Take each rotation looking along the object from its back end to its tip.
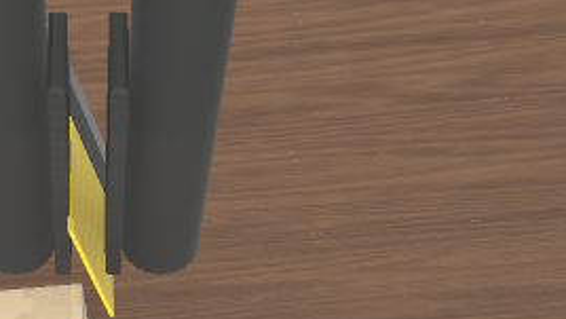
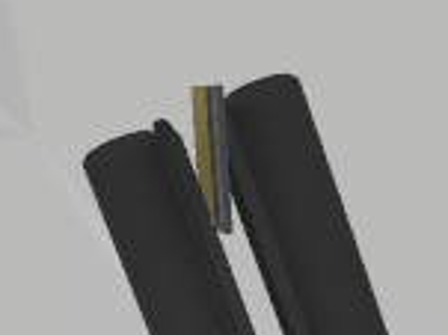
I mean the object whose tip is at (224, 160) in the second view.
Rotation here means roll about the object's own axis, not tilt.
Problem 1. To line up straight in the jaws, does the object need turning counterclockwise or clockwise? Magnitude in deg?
Clockwise, 18 degrees
